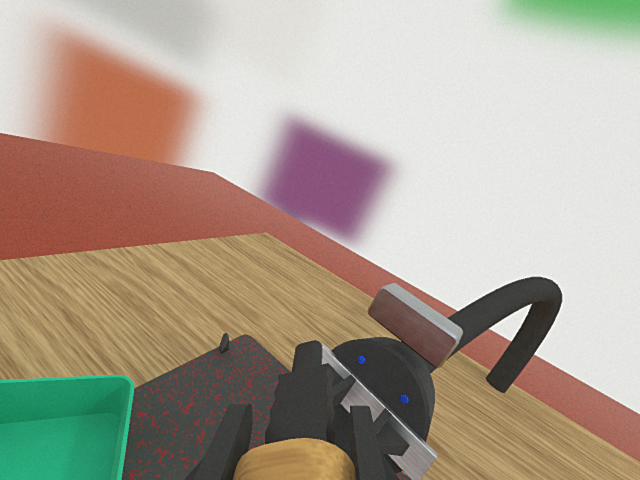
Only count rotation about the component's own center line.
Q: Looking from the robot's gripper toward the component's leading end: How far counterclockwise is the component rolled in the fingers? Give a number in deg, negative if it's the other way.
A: 18.6
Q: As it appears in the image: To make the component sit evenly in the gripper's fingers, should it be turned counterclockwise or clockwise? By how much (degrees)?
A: Clockwise, 18.6°
